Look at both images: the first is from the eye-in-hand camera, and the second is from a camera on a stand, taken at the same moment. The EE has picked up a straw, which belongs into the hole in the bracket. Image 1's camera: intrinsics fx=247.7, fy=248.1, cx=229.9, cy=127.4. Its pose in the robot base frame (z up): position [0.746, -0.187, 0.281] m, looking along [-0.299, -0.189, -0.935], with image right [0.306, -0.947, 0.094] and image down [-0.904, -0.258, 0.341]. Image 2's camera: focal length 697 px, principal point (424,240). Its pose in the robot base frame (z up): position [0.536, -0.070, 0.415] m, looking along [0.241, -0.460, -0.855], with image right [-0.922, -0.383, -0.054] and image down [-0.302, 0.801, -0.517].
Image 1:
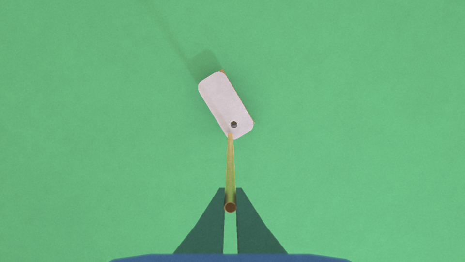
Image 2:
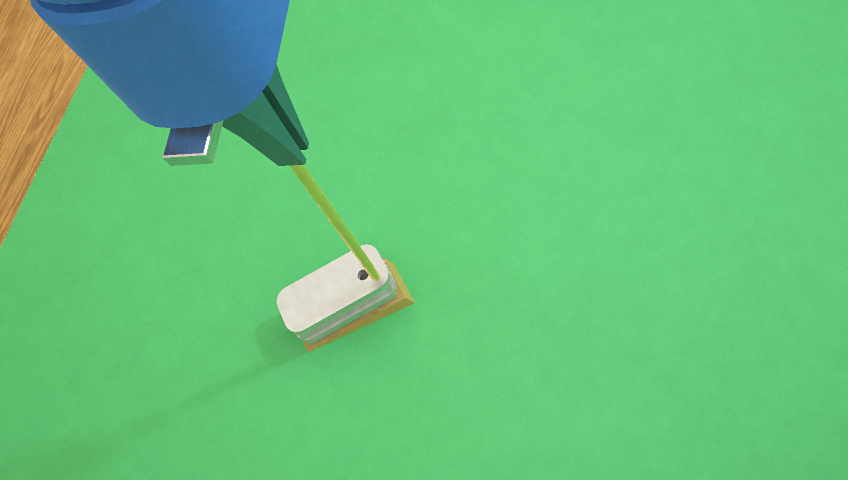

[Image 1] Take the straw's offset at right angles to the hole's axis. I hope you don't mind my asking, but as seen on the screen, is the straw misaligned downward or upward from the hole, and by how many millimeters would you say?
Downward, 10.4 mm
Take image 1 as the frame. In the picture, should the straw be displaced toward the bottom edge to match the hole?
No
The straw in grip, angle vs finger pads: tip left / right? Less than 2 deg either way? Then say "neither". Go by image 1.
neither
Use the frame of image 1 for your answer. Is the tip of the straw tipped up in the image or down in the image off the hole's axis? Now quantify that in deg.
0 deg
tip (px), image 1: (230,135)
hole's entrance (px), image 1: (233,124)
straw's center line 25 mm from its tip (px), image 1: (230,140)
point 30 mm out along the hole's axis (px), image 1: (234,130)
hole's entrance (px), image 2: (362,274)
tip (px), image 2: (375,276)
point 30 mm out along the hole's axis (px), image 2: (348,254)
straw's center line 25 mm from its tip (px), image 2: (364,260)
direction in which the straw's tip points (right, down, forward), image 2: [0.22, 0.44, 0.87]
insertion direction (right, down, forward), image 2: [0.22, 0.44, 0.87]
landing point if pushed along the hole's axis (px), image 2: (378,280)
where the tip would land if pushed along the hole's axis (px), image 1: (230,134)
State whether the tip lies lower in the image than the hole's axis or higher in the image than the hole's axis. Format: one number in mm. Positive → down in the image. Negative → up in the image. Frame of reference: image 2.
4.5
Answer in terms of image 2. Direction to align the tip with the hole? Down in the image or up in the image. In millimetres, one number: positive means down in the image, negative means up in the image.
-4.5
